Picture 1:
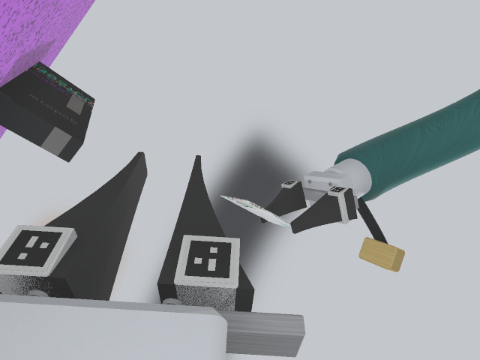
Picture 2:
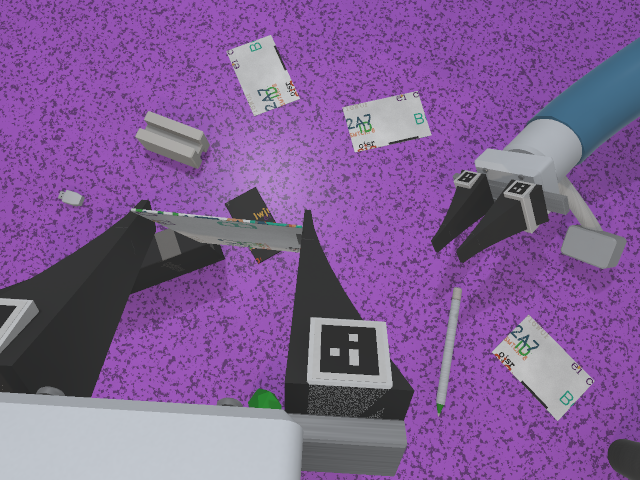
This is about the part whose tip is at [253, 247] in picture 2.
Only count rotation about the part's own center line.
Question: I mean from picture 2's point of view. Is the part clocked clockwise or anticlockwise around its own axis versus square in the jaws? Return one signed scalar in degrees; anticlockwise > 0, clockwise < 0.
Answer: -2
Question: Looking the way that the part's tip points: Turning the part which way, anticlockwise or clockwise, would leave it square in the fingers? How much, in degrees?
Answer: 2° anticlockwise
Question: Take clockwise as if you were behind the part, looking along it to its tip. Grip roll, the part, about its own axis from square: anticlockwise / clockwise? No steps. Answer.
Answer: Clockwise
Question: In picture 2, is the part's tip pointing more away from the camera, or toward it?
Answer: Away
